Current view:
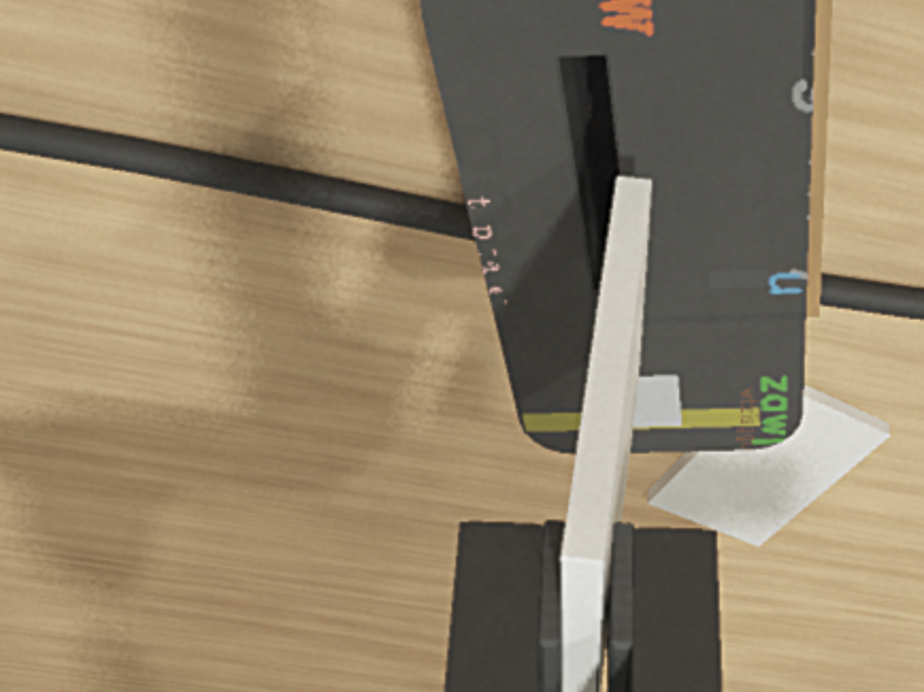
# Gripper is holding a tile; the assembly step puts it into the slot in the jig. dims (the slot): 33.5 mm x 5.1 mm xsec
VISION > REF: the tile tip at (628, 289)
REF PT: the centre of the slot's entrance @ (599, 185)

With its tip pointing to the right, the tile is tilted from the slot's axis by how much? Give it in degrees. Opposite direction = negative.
3.5
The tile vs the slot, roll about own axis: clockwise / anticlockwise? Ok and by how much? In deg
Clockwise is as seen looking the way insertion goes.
Clockwise, 7.4 degrees
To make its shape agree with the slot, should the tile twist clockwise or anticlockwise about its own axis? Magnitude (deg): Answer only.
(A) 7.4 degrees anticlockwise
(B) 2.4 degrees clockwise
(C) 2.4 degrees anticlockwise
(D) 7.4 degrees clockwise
A
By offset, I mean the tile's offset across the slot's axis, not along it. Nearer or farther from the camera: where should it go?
nearer
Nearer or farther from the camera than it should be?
farther
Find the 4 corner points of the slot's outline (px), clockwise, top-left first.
(558, 59), (605, 57), (633, 290), (593, 292)
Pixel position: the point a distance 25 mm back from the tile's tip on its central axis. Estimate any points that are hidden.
(607, 452)
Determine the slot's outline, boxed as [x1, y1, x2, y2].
[558, 57, 633, 292]
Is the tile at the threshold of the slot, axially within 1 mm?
No
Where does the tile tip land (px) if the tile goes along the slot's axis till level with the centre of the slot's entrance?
(631, 232)
